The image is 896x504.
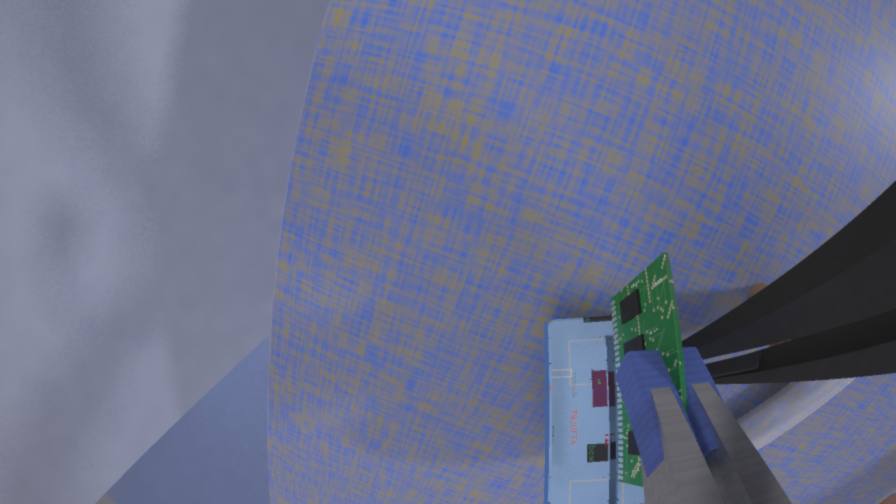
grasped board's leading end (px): [618, 388]
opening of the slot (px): [613, 422]
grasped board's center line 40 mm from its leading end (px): [680, 369]
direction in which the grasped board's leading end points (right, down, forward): [-0.02, 0.42, 0.90]
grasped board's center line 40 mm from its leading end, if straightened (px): [640, 373]
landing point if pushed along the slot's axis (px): [614, 390]
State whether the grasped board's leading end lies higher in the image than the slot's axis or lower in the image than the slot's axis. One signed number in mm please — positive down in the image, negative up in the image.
-11.7
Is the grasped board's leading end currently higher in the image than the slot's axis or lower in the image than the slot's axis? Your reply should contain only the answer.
higher
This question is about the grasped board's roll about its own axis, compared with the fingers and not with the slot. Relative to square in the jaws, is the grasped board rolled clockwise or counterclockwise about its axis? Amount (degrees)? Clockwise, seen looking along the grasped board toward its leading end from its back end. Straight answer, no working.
clockwise, 1°
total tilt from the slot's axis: 16°
